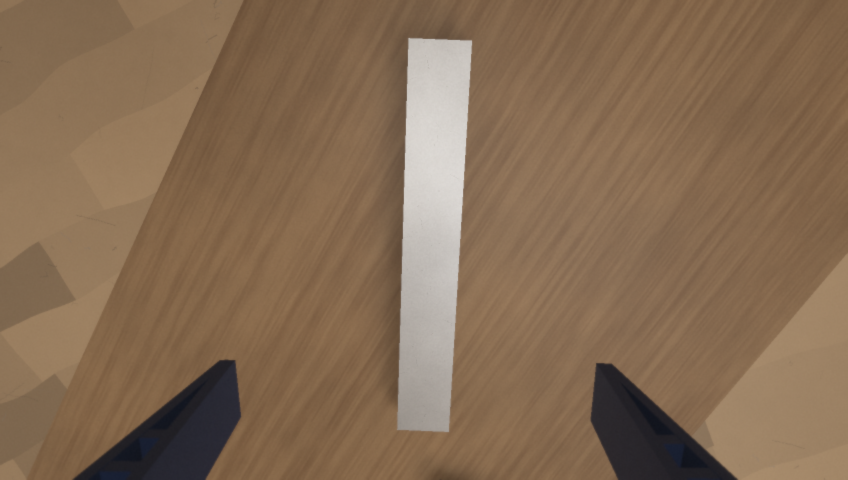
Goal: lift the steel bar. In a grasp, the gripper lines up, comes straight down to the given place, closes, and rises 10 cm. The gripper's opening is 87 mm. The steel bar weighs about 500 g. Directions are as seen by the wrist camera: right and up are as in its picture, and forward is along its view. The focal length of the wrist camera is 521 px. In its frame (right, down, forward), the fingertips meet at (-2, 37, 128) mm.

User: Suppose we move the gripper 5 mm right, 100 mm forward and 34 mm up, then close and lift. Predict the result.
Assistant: It's held firmly, and lifts cleanly.

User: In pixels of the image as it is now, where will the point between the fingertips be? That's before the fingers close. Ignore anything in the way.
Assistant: (429, 247)

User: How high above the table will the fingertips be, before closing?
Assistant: 5 mm

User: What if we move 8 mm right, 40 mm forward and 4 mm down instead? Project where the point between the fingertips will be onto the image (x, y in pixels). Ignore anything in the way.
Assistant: (443, 367)

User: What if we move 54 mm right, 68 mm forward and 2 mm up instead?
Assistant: (560, 332)
